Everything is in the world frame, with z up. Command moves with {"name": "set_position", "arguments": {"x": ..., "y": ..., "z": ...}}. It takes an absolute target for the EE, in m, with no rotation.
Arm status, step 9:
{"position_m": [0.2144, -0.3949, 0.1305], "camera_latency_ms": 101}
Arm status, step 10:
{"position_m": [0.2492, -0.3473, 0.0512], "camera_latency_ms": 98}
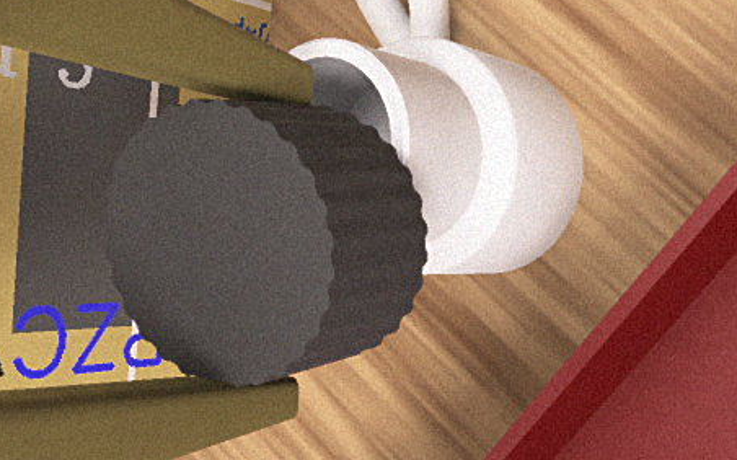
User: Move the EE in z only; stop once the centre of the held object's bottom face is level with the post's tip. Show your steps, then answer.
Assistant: Now at [0.2492, -0.3473, 0.0512]
Move by [0.0000, 0.0000, -0.0020]
x: 0.2492 + 0.0000 = 0.2492
y: -0.3473 + 0.0000 = -0.3473
z: 0.0512 - 0.0020 = 0.0492
Answer: {"name": "set_position", "arguments": {"x": 0.2492, "y": -0.3473, "z": 0.0492}}
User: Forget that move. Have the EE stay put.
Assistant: {"name": "set_position", "arguments": {"x": 0.2492, "y": -0.3473, "z": 0.0512}}
